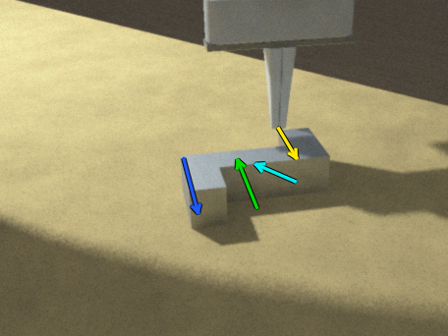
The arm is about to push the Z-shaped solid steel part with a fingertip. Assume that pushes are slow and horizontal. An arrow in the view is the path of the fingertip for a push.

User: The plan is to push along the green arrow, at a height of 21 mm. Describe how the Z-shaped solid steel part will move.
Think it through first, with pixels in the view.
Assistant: The push goes from (257, 207) to (237, 160).
In the view, it goes mostly up.
The center of mass is at (255, 173). Projected to the push's height, it's at (255, 168).
The push's line passes left of the center of mass.
Pushing up, left of the center of mass, turns it clockwise.
Answer: It slides, and turns clockwise by about 20° (seen from above).
